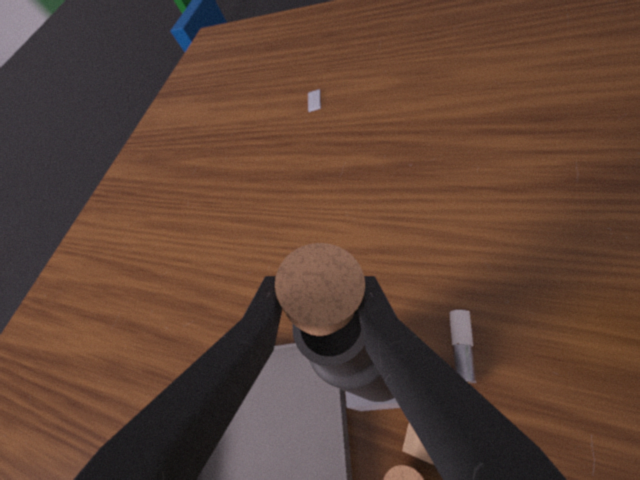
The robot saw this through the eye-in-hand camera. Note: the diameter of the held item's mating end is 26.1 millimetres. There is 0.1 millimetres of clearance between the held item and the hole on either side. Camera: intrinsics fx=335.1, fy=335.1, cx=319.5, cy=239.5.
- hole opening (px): [330, 322]
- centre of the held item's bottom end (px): [319, 306]
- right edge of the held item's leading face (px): [348, 306]
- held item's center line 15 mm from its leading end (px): [319, 291]
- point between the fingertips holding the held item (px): [320, 290]
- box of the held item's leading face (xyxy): [291, 280, 348, 335]
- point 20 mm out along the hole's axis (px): [314, 307]
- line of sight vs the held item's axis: 19°
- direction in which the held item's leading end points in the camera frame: [0.00, 0.50, 0.86]
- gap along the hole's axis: 15.9 mm
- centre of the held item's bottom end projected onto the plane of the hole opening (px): [332, 318]
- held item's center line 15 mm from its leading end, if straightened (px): [305, 292]
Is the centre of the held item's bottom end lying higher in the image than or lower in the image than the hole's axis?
higher
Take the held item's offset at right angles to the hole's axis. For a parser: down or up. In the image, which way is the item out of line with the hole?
up
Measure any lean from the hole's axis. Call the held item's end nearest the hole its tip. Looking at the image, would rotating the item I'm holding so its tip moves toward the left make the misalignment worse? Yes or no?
Yes
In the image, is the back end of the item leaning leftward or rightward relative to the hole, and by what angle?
Rightward, 18°
